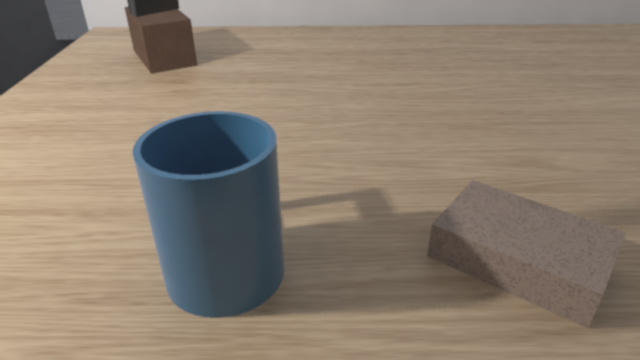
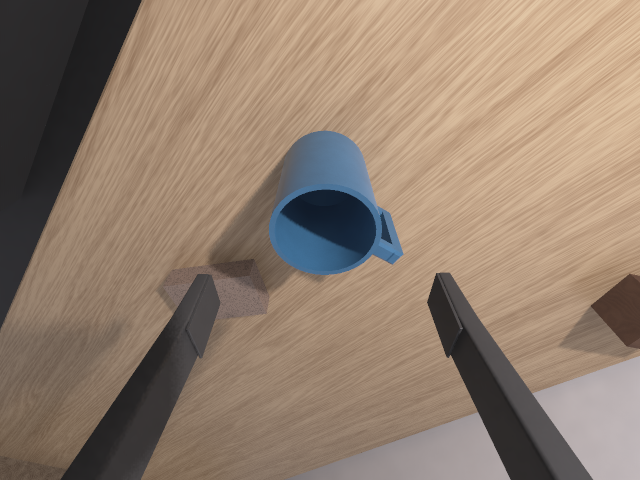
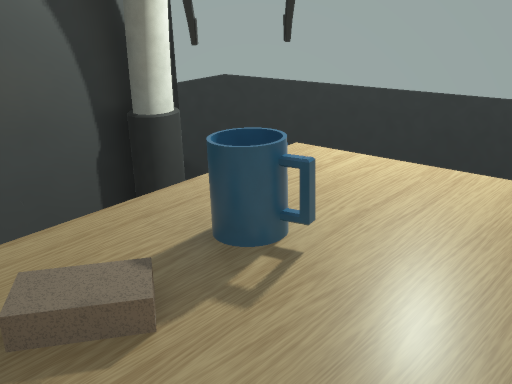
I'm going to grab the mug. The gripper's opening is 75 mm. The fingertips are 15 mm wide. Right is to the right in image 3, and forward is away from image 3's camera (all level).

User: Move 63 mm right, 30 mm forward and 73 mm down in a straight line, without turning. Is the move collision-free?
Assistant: Yes.
